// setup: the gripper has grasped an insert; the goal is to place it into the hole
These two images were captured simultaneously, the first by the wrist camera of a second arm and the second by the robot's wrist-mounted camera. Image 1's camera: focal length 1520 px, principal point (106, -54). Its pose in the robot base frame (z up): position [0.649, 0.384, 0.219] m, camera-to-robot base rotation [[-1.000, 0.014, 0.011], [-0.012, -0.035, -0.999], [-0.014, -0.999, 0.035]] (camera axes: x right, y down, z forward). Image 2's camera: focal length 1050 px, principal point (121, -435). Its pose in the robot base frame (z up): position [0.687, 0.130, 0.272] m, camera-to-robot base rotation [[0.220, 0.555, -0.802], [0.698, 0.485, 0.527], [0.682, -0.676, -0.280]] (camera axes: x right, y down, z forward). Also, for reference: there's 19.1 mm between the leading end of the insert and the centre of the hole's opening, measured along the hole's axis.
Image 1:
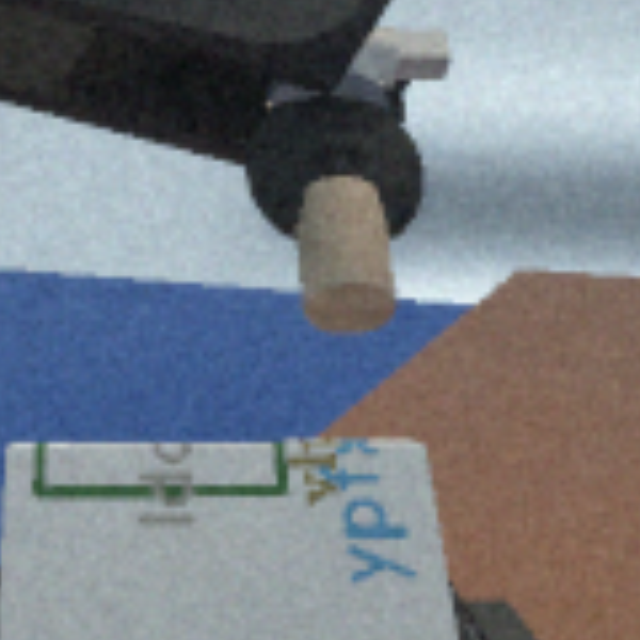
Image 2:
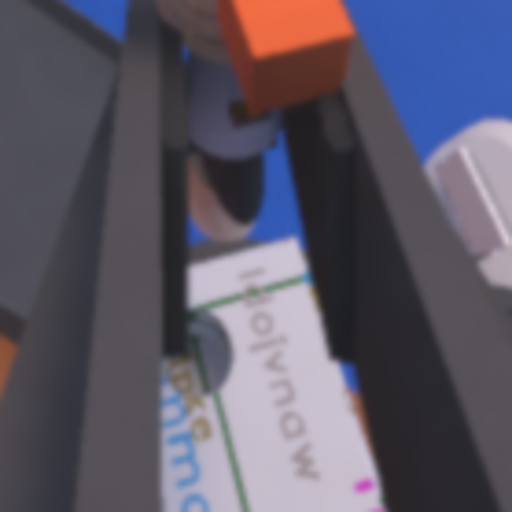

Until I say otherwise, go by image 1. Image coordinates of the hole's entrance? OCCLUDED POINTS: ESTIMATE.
(278, 544)
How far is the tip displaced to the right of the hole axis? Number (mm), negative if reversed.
8.4
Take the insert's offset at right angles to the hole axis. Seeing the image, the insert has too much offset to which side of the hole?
The right
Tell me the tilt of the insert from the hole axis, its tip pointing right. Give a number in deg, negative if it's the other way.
-1
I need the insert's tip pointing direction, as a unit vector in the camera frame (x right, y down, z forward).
[-0.02, 0.67, -0.74]
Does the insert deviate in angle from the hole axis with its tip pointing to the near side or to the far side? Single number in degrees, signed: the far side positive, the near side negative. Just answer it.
0
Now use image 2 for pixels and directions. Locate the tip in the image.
(223, 206)
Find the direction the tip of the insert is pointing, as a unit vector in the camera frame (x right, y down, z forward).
[0.03, 0.83, 0.56]
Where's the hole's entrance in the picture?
(195, 351)
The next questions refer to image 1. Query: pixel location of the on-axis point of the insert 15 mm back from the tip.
(335, 177)
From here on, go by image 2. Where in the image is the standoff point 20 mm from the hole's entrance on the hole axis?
(199, 283)
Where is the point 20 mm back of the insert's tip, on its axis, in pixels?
(228, 118)
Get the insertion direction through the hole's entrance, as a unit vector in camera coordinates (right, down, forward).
[0.02, 0.82, 0.57]
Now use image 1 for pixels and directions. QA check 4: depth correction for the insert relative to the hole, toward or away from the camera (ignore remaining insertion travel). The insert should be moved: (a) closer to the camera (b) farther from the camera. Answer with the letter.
b
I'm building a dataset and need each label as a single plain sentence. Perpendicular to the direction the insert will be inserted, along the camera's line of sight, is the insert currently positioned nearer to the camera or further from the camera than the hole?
It is positioned nearer to the camera.
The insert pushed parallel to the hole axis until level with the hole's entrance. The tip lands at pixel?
(378, 511)
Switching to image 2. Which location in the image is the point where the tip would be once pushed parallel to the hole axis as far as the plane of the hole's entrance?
(218, 273)
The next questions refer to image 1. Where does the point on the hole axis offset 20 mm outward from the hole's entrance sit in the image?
(260, 335)
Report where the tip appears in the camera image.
(350, 309)
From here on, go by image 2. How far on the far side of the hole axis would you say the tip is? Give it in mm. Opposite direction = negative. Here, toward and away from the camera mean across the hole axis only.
9.2
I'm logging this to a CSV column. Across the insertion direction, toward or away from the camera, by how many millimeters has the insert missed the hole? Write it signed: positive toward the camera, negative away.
-9.2
